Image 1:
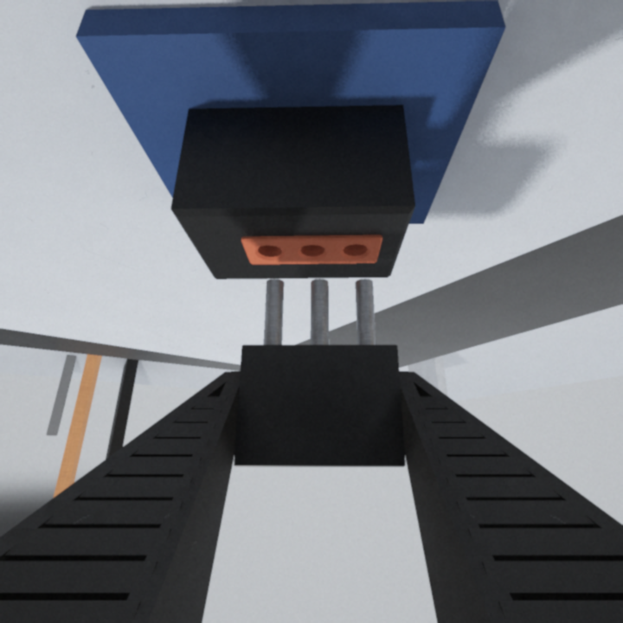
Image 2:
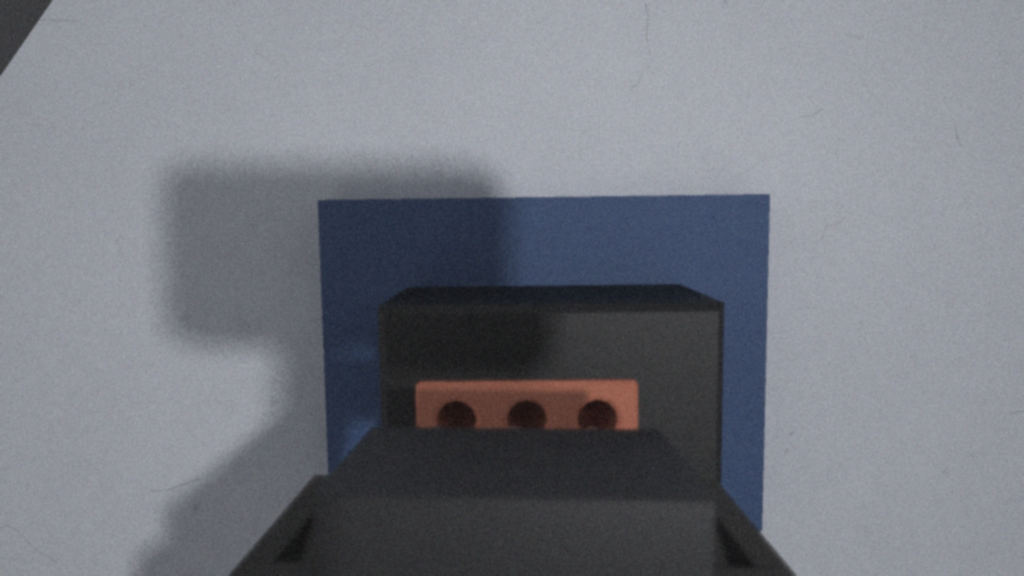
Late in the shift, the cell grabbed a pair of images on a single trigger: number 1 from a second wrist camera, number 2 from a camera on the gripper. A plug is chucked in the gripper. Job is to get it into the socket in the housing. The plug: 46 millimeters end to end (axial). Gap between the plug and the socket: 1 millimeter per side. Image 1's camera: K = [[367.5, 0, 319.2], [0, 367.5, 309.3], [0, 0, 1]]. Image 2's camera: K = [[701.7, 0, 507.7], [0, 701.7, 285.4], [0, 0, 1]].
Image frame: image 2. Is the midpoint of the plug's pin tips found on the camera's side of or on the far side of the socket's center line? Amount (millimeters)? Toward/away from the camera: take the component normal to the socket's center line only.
far side, 0.4 mm
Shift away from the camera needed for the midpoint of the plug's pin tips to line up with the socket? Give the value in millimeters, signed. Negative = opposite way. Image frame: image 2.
-0.4
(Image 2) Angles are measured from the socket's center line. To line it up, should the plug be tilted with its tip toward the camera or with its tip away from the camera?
Tilt it 4° with its tip toward the camera.
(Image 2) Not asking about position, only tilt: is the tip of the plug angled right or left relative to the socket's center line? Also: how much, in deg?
0°
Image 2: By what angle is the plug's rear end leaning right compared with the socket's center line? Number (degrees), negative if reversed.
0
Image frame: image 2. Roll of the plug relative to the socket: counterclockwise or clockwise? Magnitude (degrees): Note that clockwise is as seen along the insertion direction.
clockwise, 1°
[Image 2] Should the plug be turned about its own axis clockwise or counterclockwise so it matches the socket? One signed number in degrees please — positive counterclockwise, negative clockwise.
1
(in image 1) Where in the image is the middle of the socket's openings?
[312, 252]
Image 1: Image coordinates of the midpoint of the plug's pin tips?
[319, 282]
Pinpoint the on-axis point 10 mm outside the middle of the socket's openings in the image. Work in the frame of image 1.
[312, 284]
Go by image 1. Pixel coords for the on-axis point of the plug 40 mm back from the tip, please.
[319, 439]
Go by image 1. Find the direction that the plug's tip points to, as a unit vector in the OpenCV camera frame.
[0.00, -0.95, 0.31]
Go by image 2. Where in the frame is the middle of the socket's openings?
[526, 421]
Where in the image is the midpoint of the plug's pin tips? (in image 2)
[514, 440]
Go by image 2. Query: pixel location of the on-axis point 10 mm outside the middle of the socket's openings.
[527, 439]
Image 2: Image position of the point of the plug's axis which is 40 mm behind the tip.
[514, 543]
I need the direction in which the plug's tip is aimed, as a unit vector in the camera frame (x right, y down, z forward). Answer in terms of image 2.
[0.01, -0.03, 1.00]
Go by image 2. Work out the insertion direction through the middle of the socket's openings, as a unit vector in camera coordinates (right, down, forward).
[0.01, -0.10, 1.00]
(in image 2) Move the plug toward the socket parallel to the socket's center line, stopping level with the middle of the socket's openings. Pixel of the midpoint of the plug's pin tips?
[515, 423]
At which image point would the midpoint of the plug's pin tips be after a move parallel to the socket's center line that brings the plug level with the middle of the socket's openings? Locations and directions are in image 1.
[319, 251]
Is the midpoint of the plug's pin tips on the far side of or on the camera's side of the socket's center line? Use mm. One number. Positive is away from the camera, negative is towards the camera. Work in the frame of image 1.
-0.4
